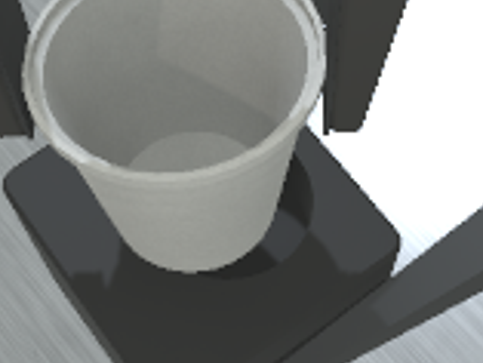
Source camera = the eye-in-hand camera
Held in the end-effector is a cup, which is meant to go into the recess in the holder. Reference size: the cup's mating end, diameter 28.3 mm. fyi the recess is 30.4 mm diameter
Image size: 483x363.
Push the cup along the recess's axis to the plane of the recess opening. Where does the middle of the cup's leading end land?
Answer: (196, 214)
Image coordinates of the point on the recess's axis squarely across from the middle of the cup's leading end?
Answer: (227, 183)
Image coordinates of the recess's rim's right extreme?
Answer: (312, 190)
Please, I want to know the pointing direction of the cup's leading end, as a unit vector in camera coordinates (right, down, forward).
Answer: [0.00, 0.33, 0.94]
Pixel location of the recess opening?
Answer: (229, 200)
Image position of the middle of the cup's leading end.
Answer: (194, 198)
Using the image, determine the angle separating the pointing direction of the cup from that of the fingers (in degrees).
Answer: 0
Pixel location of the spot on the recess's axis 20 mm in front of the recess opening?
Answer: (224, 148)
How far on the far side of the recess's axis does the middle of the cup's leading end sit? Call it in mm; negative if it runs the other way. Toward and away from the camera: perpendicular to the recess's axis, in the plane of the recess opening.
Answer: -1.9
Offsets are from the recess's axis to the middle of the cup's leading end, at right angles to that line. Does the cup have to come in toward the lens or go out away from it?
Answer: out
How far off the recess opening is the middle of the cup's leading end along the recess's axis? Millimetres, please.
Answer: 6.9 mm
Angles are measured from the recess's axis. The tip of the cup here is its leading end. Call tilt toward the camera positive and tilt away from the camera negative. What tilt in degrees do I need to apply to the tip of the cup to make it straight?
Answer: -4°
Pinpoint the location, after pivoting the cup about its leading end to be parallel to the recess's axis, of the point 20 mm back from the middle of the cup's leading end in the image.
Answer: (185, 143)
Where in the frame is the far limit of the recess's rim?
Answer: (219, 128)
